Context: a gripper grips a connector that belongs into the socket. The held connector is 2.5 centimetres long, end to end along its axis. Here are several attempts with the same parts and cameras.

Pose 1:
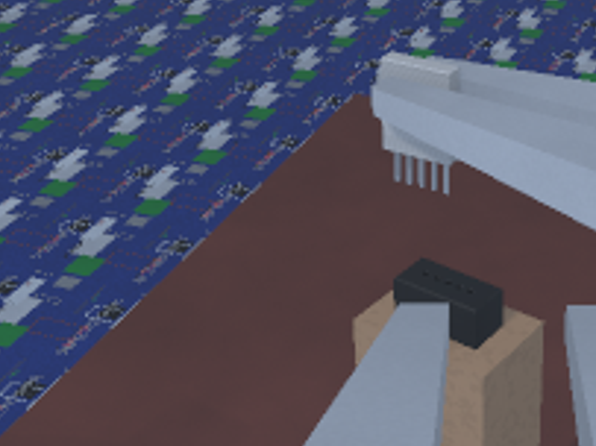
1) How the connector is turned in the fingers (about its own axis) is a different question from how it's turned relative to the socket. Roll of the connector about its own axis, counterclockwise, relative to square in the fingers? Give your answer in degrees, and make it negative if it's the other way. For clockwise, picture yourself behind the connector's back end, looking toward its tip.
8

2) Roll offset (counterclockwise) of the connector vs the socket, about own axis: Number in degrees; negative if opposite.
8

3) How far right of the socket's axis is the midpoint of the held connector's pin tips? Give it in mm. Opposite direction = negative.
-4.4

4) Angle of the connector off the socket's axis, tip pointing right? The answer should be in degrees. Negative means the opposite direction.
0

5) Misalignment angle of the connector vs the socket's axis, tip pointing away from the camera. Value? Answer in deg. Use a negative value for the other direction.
0

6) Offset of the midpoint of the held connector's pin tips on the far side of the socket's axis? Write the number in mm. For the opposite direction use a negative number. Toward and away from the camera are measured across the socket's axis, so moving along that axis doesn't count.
1.7

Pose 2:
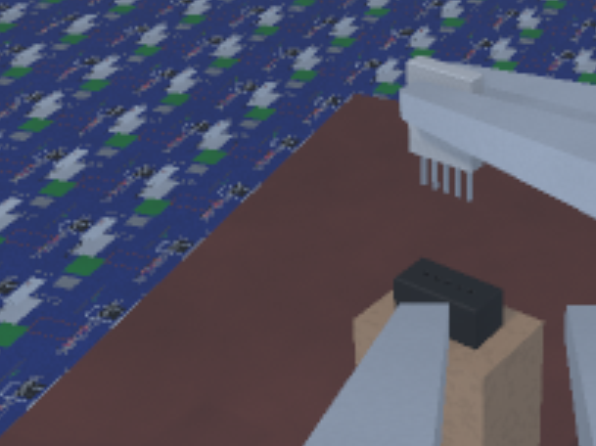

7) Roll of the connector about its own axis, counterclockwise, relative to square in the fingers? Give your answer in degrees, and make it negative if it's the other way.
0

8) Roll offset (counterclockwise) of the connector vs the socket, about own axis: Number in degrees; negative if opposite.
0

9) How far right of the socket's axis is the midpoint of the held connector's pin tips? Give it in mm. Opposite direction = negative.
0.0

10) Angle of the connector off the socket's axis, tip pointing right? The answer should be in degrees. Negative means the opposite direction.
0

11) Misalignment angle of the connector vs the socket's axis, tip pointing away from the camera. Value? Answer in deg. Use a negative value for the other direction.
0

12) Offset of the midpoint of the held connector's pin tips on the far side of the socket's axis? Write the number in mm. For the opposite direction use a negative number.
0.0

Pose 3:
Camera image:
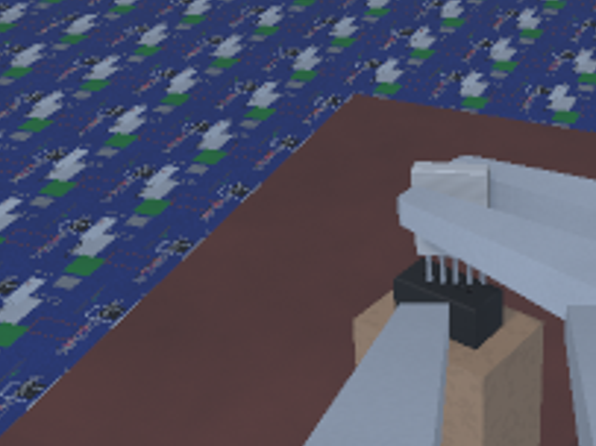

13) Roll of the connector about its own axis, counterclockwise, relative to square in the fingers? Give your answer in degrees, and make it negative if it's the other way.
26

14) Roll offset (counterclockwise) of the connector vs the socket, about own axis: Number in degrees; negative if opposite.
26

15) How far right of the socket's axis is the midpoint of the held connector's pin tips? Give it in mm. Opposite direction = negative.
1.7

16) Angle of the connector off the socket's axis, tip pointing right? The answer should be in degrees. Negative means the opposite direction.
2

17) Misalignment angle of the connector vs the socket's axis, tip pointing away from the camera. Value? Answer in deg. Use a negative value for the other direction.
-1

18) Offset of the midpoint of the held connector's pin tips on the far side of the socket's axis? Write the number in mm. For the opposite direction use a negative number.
-1.3

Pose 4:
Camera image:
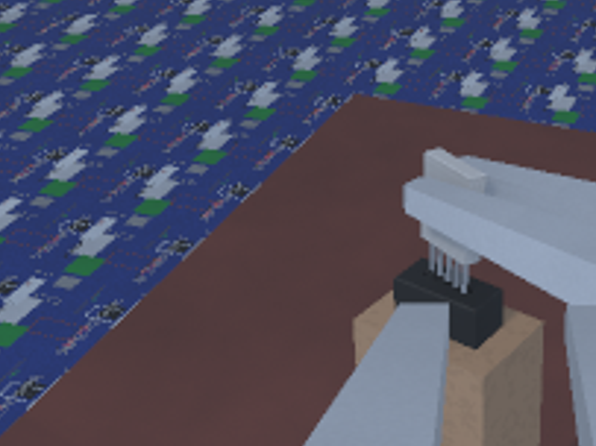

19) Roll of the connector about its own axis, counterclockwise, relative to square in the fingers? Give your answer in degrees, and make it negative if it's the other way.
-17

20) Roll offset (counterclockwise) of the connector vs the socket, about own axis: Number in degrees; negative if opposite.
-17

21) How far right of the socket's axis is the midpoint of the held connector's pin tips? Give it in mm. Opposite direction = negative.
0.0

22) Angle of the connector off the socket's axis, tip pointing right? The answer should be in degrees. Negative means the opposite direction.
-4

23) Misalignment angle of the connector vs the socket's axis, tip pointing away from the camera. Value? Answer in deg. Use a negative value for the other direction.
-5

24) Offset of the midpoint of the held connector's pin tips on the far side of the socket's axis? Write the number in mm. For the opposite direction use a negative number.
0.0

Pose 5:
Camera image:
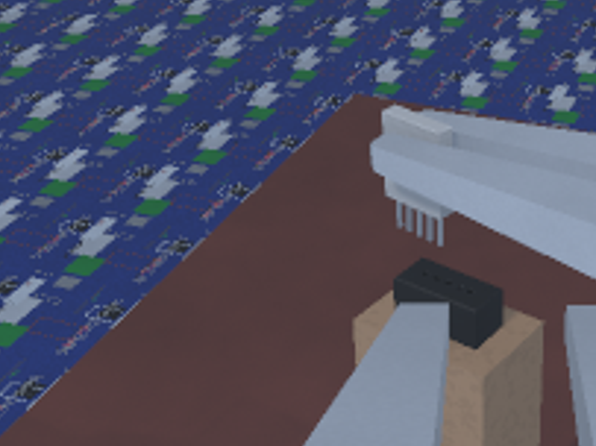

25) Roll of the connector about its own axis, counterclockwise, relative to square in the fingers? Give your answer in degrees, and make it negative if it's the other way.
-9

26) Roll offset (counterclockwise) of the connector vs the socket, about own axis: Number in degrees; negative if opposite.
-5

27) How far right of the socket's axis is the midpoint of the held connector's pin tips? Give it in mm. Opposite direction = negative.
-5.1

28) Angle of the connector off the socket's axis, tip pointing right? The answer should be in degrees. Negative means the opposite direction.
0

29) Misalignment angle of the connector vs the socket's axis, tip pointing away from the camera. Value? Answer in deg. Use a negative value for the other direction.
0

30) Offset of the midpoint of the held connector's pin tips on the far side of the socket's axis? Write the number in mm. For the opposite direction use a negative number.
3.1

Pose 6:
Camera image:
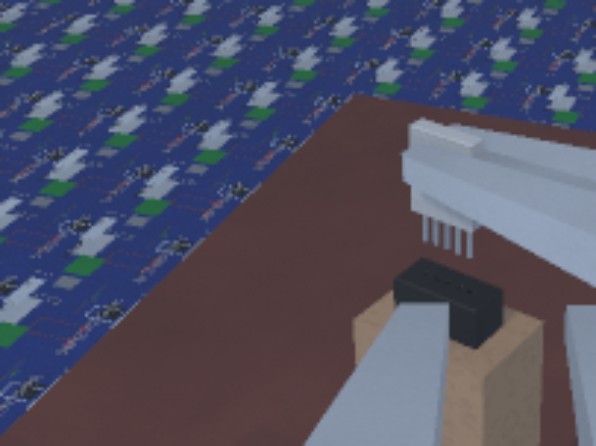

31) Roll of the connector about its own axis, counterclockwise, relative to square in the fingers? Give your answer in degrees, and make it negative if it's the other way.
0

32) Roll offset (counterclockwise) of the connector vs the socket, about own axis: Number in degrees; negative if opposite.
0

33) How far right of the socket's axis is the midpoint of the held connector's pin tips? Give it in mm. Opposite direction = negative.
0.0

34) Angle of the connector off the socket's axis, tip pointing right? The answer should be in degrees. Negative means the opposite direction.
0

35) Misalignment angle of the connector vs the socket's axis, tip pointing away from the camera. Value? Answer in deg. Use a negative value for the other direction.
0

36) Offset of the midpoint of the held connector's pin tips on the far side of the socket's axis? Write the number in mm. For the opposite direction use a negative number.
0.0

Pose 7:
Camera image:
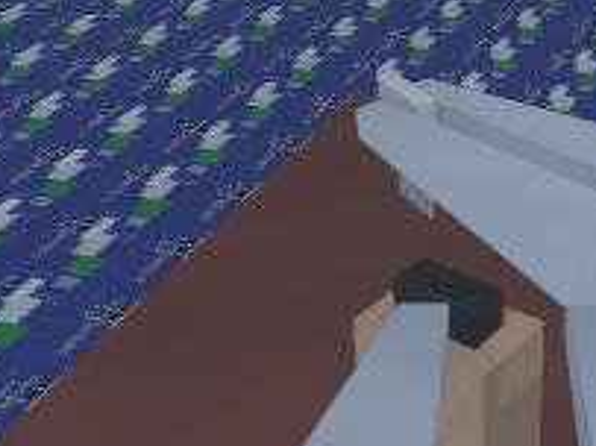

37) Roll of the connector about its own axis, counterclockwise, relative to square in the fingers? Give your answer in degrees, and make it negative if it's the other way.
-10

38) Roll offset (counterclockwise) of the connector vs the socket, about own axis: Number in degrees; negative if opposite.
-22

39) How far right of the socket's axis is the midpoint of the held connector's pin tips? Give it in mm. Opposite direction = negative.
-5.5

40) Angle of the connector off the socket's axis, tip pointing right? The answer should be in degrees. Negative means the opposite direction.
3

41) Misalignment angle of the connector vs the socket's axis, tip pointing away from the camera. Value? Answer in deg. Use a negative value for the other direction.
2

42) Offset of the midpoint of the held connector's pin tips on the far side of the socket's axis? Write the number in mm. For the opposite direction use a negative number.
3.8

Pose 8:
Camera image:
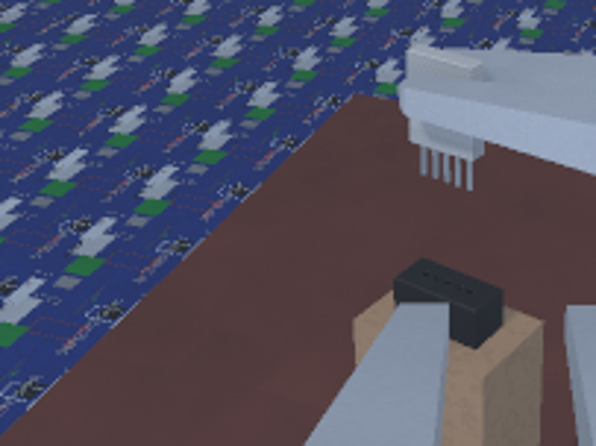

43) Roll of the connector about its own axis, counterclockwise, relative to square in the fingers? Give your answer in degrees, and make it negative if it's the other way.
-13

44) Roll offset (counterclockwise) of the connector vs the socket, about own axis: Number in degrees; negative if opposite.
0

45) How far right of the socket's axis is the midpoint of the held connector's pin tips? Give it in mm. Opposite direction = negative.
0.1

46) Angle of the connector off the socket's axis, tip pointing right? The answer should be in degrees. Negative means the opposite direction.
0

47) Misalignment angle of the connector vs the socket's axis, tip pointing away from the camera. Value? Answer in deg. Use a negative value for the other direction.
0

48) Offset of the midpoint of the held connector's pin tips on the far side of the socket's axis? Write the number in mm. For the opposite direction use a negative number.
0.0
